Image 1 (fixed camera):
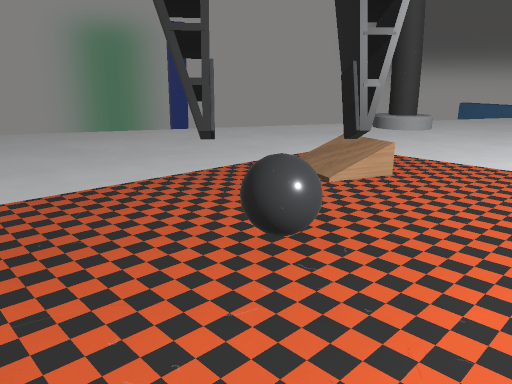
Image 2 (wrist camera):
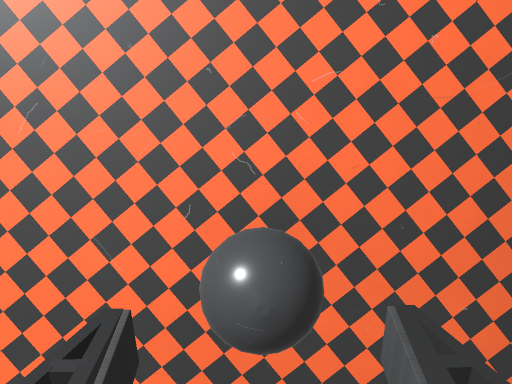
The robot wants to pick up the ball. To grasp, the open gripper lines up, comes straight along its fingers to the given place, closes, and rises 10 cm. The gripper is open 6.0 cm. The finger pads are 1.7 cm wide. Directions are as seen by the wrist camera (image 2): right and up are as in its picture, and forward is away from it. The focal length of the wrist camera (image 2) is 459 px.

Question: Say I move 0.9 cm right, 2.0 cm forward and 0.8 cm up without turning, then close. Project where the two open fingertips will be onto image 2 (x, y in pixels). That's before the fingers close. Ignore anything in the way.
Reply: [186, 285] and [395, 283]

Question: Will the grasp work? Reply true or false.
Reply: true

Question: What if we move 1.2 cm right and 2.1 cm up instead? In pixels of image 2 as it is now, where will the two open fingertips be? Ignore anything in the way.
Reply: [186, 249] and [434, 246]

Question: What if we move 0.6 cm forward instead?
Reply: [141, 328] and [376, 325]

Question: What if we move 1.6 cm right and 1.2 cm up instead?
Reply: [201, 286] and [449, 283]

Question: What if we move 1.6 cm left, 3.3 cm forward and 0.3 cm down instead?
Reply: [113, 312] and [304, 310]

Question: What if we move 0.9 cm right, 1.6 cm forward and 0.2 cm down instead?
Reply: [182, 326] and [399, 324]
